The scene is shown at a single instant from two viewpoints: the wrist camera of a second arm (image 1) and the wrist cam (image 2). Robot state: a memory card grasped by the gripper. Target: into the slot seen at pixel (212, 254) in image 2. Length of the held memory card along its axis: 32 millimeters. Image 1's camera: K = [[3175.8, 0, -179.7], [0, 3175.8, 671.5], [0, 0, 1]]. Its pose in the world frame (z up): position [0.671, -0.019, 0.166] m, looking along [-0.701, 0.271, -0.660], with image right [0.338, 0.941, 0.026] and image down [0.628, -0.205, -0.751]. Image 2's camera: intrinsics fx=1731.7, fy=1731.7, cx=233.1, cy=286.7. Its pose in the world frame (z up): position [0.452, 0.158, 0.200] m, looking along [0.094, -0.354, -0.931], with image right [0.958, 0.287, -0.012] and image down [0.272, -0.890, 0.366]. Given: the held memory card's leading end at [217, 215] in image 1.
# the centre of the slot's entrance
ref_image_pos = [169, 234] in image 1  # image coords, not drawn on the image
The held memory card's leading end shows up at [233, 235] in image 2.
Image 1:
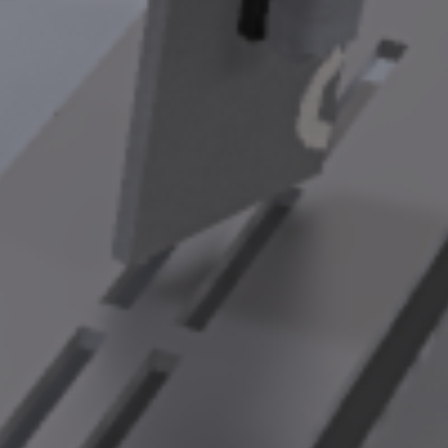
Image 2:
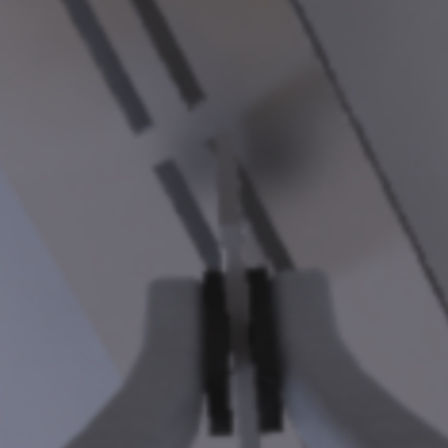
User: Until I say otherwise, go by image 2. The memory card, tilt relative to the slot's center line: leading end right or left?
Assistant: Left

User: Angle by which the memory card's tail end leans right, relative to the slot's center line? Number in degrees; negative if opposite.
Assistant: 2

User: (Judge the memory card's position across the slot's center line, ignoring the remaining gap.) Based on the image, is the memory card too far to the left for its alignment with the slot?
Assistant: No

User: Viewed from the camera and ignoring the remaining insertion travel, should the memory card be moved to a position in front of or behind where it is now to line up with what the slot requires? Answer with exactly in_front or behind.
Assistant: behind

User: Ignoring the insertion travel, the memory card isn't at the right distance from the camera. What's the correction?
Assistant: Move it farther from the camera.

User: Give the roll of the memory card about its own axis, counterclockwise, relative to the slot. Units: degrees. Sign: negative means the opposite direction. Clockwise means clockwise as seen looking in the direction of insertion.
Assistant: -22

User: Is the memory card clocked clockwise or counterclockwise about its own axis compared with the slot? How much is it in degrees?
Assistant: Clockwise, 22°

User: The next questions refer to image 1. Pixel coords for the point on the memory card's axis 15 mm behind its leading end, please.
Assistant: [244, 62]

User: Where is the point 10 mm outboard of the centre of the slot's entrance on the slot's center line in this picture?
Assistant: [180, 133]

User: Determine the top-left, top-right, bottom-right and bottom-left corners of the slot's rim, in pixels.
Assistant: [207, 162], [234, 170], [128, 310], [99, 301]

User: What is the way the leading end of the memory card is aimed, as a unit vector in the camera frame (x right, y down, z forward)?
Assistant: [-0.06, 0.74, 0.67]

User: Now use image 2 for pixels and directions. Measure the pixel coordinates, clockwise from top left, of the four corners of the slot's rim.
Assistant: [151, 167], [172, 157], [270, 338], [249, 347]

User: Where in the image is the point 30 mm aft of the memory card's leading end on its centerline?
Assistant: [240, 335]

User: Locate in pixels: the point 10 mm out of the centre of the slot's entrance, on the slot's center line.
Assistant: [209, 286]

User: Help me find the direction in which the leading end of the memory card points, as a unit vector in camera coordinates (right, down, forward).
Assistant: [-0.02, -0.35, 0.94]

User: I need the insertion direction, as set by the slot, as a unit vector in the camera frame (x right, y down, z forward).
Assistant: [0.01, -0.37, 0.93]

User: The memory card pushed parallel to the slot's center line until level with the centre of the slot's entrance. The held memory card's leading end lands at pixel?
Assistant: [234, 229]

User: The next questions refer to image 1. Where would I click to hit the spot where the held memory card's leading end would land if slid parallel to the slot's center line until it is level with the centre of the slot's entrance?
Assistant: [215, 236]
